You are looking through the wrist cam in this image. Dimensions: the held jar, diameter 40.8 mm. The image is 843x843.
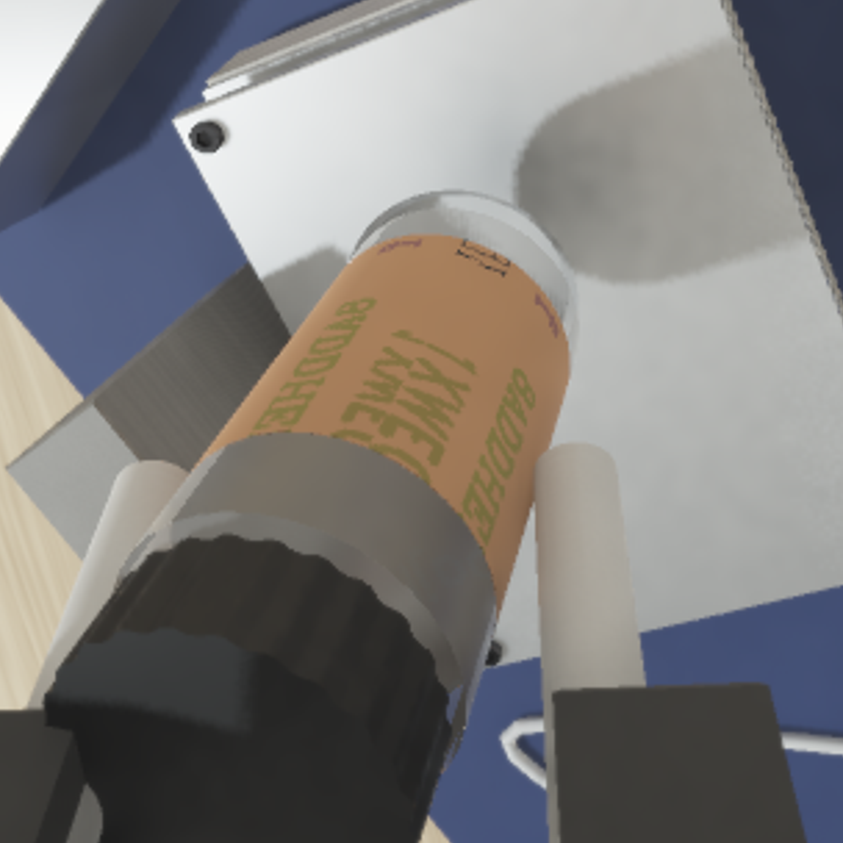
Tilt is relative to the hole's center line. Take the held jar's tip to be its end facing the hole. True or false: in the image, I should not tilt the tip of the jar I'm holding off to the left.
False
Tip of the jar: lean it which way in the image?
Left
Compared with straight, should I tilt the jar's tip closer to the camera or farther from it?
Farther from the camera.
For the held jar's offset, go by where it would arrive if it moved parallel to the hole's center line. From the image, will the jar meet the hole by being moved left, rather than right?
Yes
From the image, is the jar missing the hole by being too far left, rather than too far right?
No
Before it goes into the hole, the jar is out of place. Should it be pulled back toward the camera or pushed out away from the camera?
Pushed out
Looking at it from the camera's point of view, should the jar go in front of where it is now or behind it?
behind
